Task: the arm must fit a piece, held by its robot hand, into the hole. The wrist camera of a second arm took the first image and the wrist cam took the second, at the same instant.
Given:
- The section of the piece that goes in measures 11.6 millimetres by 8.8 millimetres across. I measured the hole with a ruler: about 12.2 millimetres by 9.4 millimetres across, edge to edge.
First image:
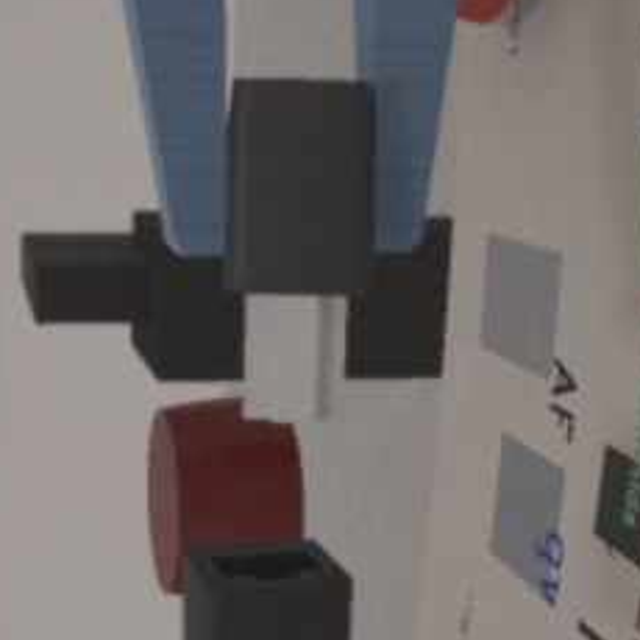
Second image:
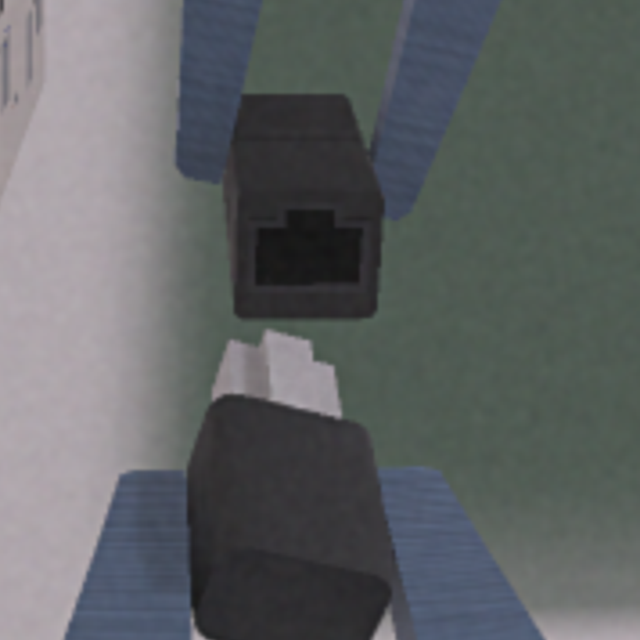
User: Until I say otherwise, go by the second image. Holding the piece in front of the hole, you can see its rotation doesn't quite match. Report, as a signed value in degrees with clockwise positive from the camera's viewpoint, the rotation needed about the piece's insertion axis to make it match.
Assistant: -15 degrees
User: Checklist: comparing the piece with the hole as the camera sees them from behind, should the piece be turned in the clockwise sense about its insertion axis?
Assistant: No
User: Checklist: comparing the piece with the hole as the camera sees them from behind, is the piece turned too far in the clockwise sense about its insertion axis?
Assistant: Yes
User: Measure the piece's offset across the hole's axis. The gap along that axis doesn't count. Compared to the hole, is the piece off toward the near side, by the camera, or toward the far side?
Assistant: Toward the far side, 5.7 mm.
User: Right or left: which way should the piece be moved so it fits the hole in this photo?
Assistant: right
